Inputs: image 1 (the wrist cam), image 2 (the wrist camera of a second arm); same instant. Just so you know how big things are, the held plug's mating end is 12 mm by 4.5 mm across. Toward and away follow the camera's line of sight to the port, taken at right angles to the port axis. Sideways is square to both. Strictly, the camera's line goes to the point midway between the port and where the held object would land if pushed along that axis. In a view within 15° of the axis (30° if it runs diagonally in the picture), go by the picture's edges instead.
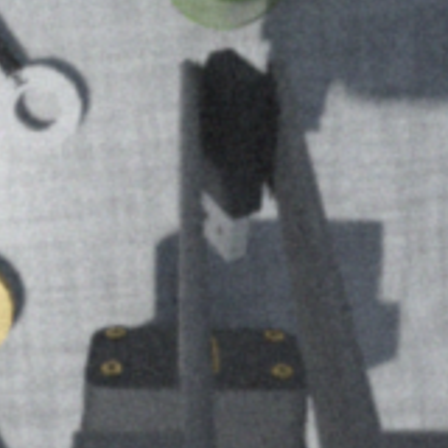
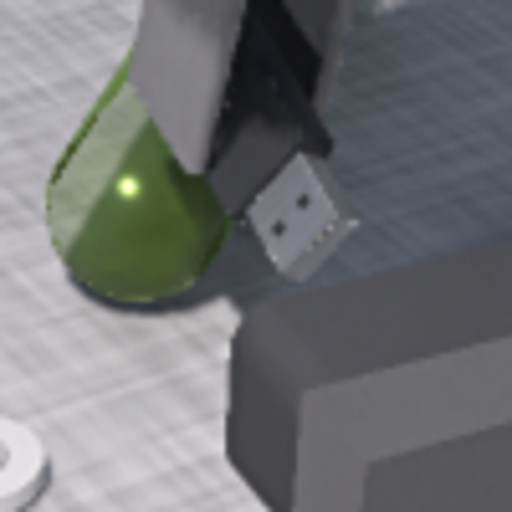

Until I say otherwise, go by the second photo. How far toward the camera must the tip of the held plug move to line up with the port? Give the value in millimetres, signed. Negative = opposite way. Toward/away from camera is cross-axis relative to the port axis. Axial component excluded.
1.8
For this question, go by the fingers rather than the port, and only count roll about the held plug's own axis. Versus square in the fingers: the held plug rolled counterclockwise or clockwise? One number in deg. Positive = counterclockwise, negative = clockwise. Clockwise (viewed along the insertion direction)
29.5
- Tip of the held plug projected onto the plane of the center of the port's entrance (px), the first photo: (216, 354)
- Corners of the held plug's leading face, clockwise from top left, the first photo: (196, 227), (214, 221), (245, 256), (227, 262)
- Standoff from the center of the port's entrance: 24.9 mm
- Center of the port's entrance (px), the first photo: (202, 353)
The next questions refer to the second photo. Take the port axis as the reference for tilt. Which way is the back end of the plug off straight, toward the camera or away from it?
Toward the camera, by 13.6°.
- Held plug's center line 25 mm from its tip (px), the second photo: (242, 113)
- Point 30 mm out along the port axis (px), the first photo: (206, 217)
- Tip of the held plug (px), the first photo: (220, 241)
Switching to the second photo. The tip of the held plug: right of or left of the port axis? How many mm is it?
Right, 2.4 mm
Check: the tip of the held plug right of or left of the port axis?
Right
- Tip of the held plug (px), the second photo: (320, 250)
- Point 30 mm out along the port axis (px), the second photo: (282, 237)
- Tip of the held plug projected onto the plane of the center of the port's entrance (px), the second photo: (418, 350)
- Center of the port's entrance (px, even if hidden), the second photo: (397, 356)
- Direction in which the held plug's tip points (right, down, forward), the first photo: [-0.05, 0.89, 0.46]
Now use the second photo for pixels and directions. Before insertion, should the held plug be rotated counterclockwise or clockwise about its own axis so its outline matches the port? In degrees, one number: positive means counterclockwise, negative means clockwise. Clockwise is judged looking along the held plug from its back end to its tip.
-29.8
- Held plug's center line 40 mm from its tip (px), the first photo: (236, 72)
